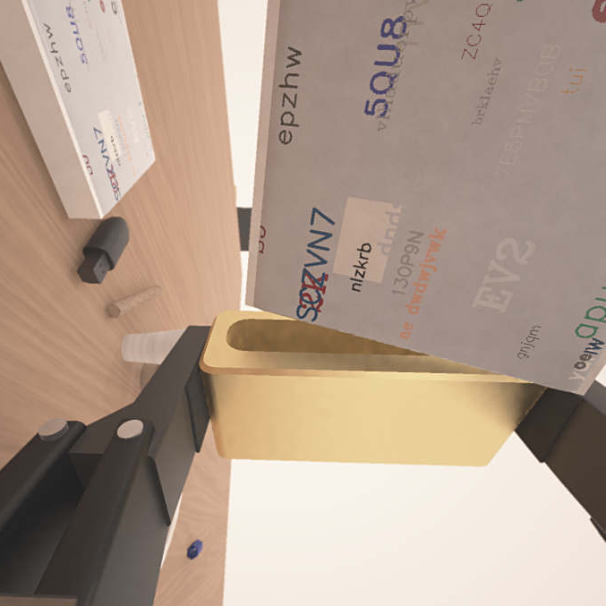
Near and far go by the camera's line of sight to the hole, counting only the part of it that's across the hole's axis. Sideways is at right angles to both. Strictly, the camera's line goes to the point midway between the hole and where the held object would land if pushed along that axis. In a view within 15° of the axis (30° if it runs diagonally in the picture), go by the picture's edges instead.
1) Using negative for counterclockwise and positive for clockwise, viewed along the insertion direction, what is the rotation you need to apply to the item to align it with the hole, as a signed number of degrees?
-19°
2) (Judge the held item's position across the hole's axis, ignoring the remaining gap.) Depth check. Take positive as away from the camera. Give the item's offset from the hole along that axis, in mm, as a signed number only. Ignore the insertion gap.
-3.5
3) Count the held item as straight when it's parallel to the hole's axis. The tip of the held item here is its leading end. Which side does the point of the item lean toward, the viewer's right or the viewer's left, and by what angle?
The viewer's left, 2°
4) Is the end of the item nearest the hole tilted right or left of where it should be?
left
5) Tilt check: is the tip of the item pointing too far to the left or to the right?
left
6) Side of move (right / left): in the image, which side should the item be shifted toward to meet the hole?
Left
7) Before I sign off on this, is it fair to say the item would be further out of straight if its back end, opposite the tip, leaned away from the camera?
Yes
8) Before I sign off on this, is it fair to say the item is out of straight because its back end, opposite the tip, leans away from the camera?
Yes
